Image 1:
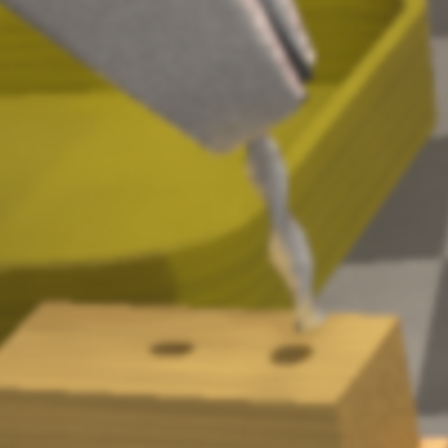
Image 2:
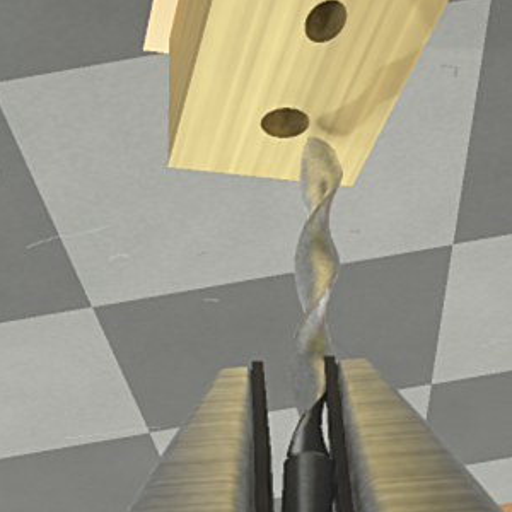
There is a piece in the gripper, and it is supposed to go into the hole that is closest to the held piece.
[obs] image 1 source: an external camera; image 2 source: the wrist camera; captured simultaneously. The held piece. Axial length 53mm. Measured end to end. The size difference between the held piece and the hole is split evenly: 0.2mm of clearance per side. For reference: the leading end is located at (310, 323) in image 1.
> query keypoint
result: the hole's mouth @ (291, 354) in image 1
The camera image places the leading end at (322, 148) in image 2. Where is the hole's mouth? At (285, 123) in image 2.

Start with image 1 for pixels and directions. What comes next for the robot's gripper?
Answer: Tilt the piece's tail end 5.2 deg to the right and 3.8 deg away from the viewer, pivoting on its leading end. Move the piece 2 mm to the left and 3 mm toward the viewer. Then slide it straight in.
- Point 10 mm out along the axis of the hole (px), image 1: (273, 260)
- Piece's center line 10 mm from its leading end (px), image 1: (284, 235)
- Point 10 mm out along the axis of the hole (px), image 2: (289, 223)
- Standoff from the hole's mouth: 2 mm
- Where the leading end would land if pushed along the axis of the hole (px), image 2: (321, 134)
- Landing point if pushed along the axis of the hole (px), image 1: (312, 337)
